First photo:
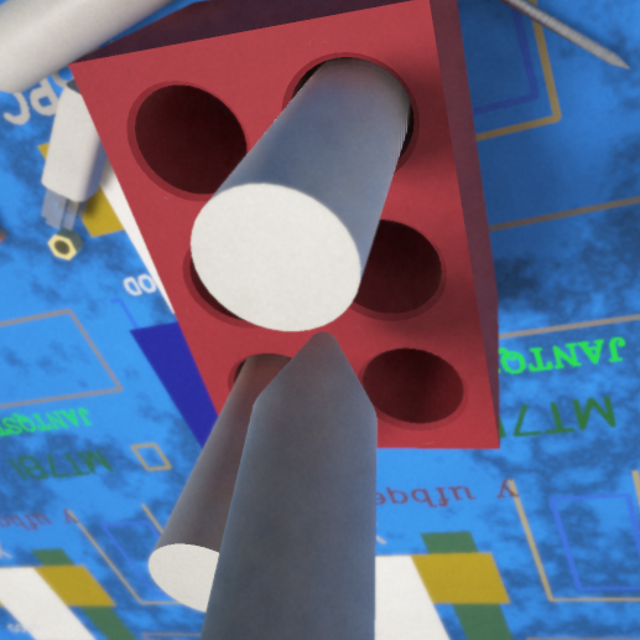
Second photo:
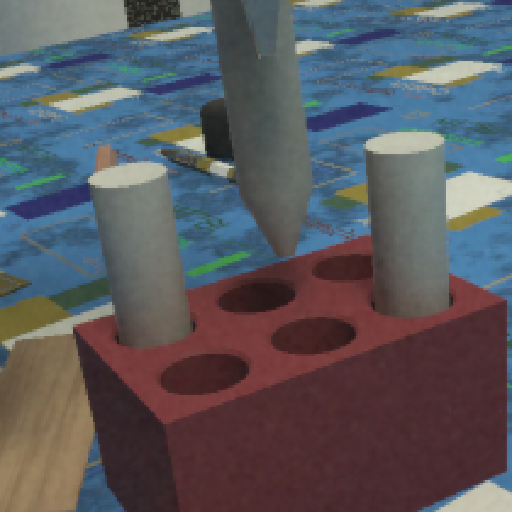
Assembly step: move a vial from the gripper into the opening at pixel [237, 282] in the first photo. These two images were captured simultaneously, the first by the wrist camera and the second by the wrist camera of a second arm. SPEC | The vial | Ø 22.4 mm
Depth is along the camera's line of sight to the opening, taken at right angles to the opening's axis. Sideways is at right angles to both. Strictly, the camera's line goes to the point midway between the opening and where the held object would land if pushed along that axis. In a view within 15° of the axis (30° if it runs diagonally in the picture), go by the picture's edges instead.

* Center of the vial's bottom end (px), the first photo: [323, 342]
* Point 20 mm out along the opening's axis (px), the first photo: [203, 339]
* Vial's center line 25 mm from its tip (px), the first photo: [311, 442]
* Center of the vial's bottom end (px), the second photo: [285, 255]
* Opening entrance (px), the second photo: [312, 332]
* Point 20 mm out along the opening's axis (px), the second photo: [306, 268]
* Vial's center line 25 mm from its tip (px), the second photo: [274, 173]
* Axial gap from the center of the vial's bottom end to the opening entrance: 15.3 mm
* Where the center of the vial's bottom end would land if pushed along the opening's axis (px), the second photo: [290, 301]
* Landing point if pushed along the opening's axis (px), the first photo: [339, 297]
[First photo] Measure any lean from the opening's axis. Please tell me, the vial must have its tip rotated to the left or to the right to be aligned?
To the right.
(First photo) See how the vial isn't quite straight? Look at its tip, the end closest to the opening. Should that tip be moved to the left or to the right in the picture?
Right
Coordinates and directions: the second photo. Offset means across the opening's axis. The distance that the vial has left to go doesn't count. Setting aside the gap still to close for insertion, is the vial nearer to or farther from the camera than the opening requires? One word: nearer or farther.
farther
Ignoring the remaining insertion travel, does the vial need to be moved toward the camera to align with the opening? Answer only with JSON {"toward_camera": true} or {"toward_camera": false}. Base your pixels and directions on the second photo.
{"toward_camera": true}
